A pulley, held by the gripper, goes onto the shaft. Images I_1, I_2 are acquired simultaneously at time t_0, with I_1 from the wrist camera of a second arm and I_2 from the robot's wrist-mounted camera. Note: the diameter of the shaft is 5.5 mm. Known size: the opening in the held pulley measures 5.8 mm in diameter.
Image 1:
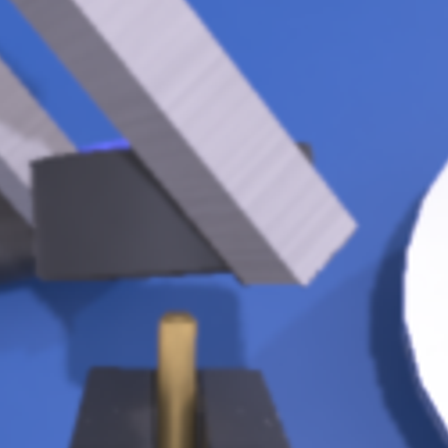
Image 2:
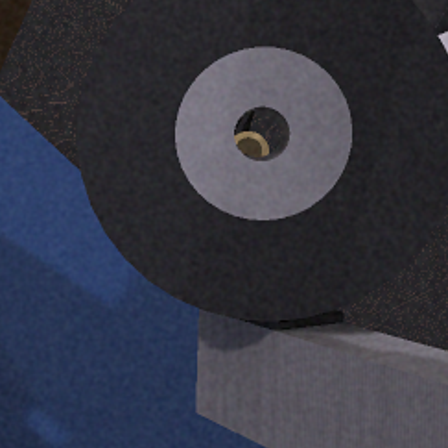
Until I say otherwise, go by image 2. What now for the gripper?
Swing the pulley's rear end 9° toward the top of the picture, pivoting on its leading end. Shift the pulley 1 mm to the left and 1 mm toward the bottom of the picture. Then slide it straight on.
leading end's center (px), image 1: (176, 271)
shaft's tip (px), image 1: (177, 313)
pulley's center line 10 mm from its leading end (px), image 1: (172, 202)
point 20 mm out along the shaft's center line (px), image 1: (180, 177)
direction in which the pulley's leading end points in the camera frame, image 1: [0.06, 1.00, 0.03]
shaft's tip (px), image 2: (248, 150)
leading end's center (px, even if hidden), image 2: (257, 133)
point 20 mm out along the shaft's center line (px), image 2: (252, 124)
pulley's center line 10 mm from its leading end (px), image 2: (259, 134)
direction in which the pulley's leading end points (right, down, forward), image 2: [0.20, -0.05, 0.98]
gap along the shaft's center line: 7 mm
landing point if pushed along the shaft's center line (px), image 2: (255, 141)
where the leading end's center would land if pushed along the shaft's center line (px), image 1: (175, 315)
